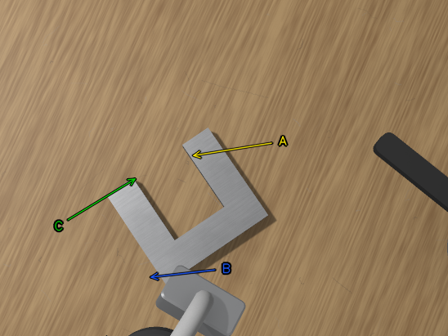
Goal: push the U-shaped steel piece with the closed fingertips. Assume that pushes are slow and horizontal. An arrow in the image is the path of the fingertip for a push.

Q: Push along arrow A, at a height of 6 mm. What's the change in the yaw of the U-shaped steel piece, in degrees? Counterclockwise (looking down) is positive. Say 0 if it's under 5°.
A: 23
